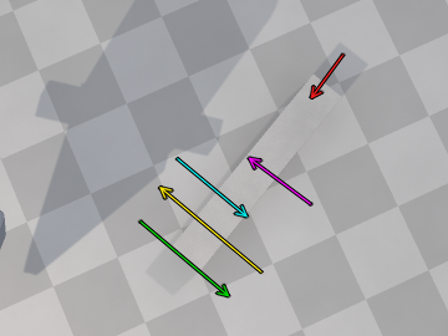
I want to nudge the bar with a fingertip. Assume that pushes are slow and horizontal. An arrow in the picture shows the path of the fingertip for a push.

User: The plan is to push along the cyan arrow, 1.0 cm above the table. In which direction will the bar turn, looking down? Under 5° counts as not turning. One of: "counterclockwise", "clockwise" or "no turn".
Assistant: counterclockwise
